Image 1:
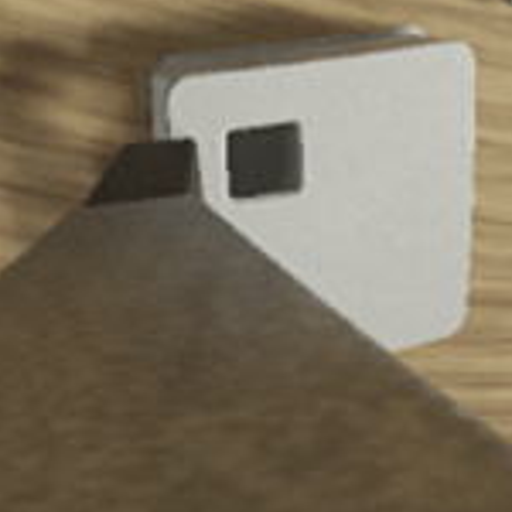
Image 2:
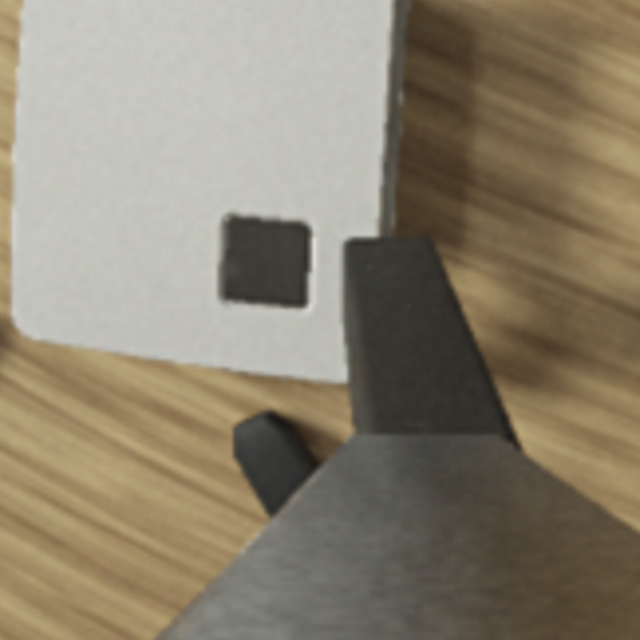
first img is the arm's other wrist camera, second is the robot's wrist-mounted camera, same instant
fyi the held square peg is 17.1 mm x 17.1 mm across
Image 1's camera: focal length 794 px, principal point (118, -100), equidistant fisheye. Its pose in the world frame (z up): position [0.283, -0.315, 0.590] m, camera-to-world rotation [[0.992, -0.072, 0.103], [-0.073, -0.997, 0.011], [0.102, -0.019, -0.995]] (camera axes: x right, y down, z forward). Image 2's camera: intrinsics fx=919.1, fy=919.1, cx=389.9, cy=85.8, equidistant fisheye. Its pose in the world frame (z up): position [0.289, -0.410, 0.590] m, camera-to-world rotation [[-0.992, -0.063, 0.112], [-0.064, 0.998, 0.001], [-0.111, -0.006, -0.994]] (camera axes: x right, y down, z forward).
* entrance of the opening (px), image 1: (263, 162)
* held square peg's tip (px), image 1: (162, 178)
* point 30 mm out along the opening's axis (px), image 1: (306, 207)
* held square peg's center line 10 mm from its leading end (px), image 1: (159, 187)
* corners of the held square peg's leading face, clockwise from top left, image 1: (118, 144), (196, 135), (205, 210), (128, 218)
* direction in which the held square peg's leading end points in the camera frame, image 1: [0.11, 0.14, 0.98]
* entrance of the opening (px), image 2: (266, 264)
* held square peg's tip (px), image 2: (388, 281)
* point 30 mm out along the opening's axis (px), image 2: (220, 298)
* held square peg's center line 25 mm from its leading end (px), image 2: (401, 335)
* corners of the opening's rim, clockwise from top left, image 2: (224, 215), (312, 223), (308, 312), (221, 302)
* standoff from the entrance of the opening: 2.9 mm
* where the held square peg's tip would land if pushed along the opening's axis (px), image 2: (389, 278)
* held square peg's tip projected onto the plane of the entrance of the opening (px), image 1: (160, 174)
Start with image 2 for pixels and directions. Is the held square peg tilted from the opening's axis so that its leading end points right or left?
left
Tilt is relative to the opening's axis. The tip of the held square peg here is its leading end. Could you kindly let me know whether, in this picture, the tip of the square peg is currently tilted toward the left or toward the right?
The tip is tilted toward the left.
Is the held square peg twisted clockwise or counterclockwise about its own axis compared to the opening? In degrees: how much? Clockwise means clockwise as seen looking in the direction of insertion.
counterclockwise, 3°
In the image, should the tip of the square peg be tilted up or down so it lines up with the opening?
down
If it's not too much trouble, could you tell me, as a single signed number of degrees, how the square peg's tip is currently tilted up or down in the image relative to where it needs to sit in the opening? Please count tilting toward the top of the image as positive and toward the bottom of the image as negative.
+9°
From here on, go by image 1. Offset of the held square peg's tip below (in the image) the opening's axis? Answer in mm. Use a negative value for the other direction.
1.3
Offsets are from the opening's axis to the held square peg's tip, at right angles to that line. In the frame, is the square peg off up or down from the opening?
down
